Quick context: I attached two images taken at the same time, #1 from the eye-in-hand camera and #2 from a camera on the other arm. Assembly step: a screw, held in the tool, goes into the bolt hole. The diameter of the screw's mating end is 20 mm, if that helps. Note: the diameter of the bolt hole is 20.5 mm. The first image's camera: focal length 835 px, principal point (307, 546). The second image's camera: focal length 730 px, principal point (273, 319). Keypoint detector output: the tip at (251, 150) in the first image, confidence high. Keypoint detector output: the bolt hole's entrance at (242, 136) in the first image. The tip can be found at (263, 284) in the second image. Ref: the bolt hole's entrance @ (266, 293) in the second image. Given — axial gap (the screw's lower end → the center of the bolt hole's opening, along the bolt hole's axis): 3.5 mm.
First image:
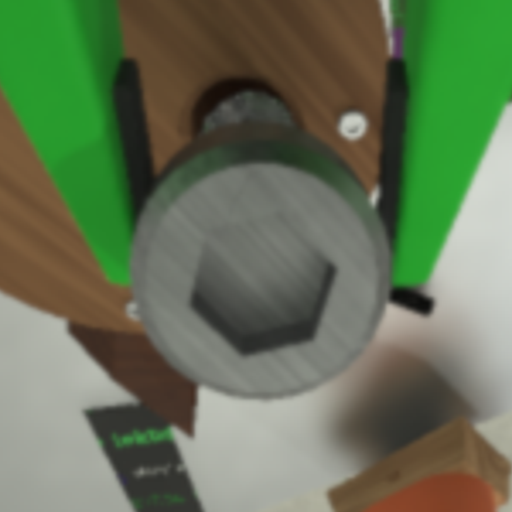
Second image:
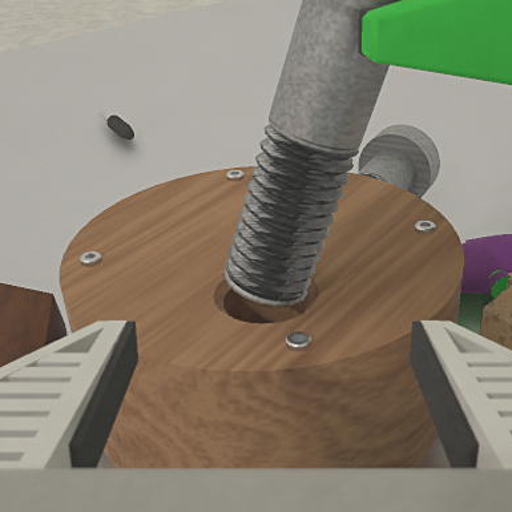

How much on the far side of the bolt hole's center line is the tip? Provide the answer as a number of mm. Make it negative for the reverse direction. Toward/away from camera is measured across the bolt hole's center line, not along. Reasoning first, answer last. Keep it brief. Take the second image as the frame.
The second image: tip at (263, 284), bolt hole at (266, 293)
The first image: tip at (251, 150), bolt hole at (242, 136)
Let g be the gap along the axis, d the offset away from the second image's camera, and s the offset to the right in the second image
s ≈ -0.4 mm
In the second image it looks 1.9 mm out along the axis: 0.84 g + 0.55 d = 1.9
In the first image it looks 1.8 mm across the axis (right is positive): -0.99 d + 0.12 s = 1.8
Solving: g = 3.5 mm, d = -1.9 mm
Answer: -1.9
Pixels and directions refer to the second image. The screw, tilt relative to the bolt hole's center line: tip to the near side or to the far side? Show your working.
If it were straight, the screw would be seen about 58° from end-on
It's seen about 61° from end-on
Its rear end leans 61 - 58 = 3° to the far side, so its tip points to the near side
Answer: Near side
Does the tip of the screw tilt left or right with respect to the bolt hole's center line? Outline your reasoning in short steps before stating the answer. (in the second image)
Tip at (263, 284)
50 mm back along its center line: (335, 68)
If it were straight, that would be at (251, 60)
The difference has a component of 84.2 px right
At about 5.25 px/mm, that's 84.2 / 5.25 = 16.0 mm
Its rear end leans asin(16.0 / 50) = 19° that way, so its tip points left
Answer: Left
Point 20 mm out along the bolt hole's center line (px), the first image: (242, 196)
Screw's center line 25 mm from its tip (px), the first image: (254, 181)
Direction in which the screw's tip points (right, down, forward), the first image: [-0.07, -0.59, 0.80]
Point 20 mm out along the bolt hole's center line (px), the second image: (262, 215)
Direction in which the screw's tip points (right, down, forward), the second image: [-0.28, 0.81, 0.51]
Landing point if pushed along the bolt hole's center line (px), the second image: (264, 297)
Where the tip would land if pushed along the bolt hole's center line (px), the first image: (251, 140)
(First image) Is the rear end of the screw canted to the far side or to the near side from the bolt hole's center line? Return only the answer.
Near side
